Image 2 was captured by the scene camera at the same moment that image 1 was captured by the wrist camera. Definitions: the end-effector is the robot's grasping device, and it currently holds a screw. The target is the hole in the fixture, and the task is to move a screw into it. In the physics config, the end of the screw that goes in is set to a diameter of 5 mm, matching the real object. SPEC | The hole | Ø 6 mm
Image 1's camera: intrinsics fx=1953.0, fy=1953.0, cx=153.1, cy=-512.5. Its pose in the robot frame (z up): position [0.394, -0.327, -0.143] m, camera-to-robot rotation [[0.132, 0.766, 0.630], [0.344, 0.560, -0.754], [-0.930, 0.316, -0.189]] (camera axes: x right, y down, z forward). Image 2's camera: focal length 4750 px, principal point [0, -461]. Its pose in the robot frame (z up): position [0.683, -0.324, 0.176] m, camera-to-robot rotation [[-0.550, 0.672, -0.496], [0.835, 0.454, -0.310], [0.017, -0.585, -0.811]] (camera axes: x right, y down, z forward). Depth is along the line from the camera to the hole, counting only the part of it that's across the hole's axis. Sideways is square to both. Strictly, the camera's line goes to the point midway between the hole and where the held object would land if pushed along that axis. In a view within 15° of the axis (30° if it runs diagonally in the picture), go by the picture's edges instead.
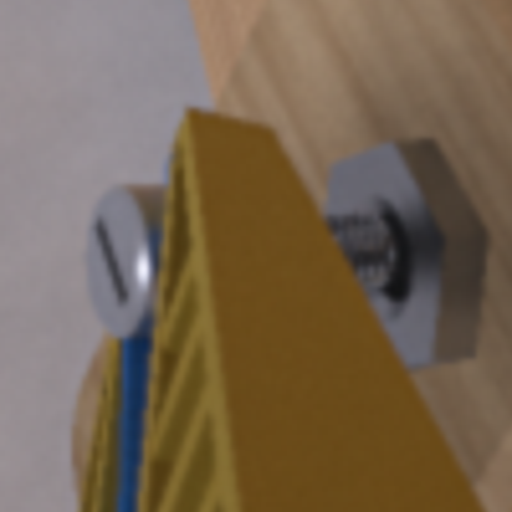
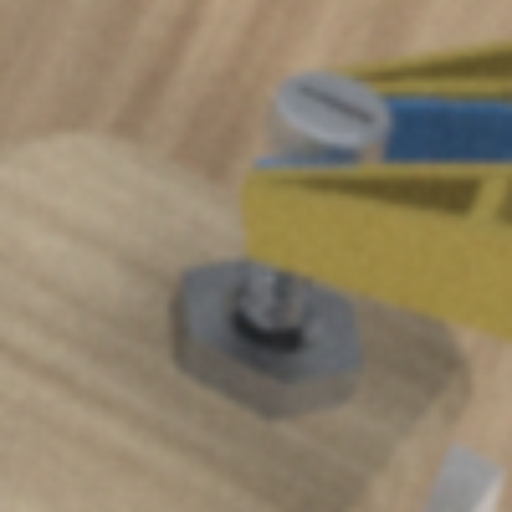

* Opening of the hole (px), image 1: [378, 258]
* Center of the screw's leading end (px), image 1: [375, 249]
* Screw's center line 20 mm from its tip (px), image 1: [117, 260]
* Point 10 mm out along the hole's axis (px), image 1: [256, 268]
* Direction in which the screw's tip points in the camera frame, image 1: [0.90, 0.12, 0.41]
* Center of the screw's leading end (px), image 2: [271, 311]
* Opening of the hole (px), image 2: [272, 318]
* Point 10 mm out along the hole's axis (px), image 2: [309, 220]
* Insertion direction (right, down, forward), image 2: [-0.27, 0.85, 0.46]
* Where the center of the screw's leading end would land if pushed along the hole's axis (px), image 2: [270, 313]
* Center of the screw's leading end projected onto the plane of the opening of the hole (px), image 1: [378, 249]
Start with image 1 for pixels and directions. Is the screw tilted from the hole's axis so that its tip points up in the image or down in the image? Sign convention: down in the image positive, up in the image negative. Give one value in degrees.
2
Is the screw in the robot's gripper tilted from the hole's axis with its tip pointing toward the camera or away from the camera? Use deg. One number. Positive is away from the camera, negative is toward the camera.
-2
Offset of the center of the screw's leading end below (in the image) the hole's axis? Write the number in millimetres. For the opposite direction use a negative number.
-0.6
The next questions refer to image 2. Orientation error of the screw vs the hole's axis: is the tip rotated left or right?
Right
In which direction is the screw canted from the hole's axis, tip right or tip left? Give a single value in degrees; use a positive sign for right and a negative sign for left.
3
